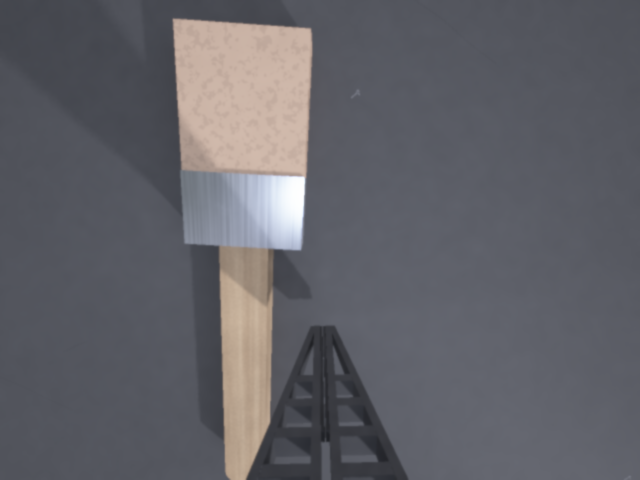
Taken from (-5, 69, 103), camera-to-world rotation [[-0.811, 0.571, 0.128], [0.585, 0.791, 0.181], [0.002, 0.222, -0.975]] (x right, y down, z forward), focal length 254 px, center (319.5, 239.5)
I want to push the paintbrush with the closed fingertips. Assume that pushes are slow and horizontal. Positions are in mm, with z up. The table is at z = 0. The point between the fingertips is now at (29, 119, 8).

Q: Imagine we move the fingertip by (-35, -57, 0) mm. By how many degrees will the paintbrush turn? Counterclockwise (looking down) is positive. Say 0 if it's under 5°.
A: 0
